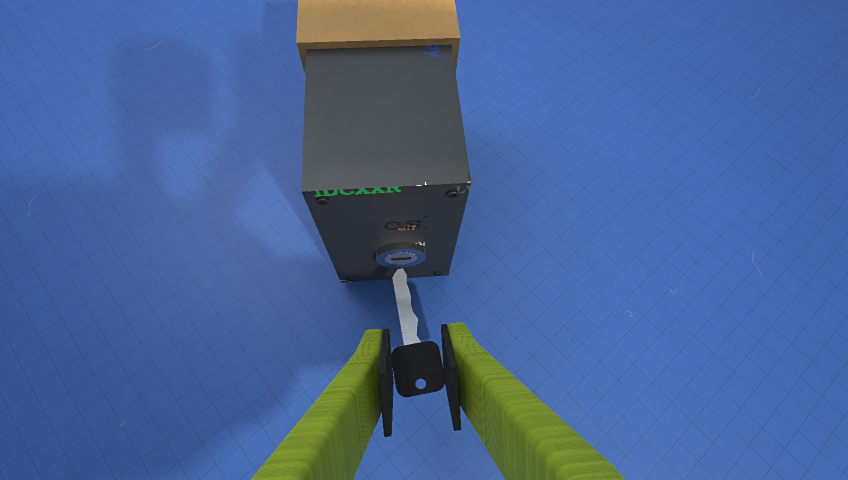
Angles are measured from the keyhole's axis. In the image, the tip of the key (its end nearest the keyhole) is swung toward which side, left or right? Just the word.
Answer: left
